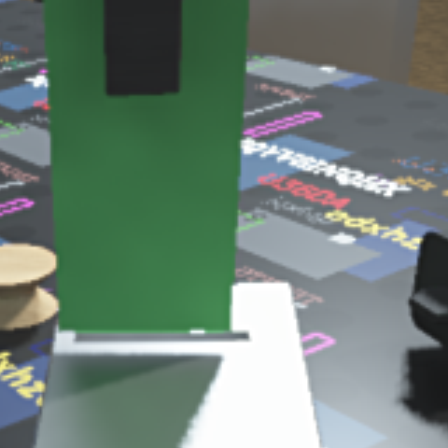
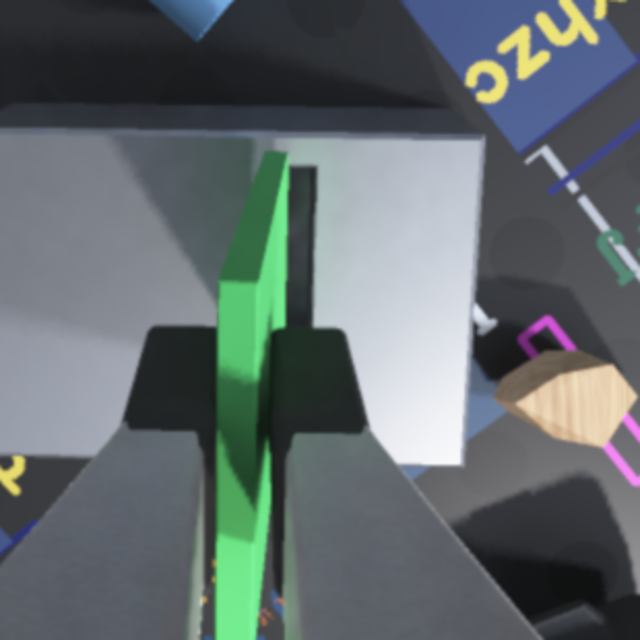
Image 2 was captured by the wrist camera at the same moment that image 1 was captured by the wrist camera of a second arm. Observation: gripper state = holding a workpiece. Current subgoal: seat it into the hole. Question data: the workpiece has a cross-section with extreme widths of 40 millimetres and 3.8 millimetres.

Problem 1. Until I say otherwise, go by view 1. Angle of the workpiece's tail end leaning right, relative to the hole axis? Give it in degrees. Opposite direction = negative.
0
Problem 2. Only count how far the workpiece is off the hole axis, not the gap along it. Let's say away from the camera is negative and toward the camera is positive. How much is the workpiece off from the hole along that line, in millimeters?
+4.0 mm
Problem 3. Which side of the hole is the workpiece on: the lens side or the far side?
the lens side
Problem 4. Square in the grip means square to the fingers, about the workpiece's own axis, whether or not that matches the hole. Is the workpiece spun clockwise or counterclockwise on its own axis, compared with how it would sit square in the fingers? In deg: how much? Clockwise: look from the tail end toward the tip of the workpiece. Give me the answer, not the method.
0°
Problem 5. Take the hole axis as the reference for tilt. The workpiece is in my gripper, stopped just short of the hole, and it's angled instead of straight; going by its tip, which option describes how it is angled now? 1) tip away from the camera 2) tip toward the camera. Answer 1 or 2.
1
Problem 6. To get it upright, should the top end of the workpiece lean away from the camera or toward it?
away
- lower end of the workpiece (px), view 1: (144, 328)
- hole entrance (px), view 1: (161, 337)
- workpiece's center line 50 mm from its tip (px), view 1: (145, 116)
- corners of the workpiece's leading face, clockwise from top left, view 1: (60, 325), (231, 323), (231, 331), (59, 332)
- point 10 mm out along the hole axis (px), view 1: (161, 298)
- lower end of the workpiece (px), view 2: (274, 270)
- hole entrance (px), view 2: (297, 287)
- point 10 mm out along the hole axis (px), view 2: (298, 303)
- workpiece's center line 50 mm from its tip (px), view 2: (256, 366)
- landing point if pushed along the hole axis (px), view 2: (274, 264)
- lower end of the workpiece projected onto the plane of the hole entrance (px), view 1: (144, 344)
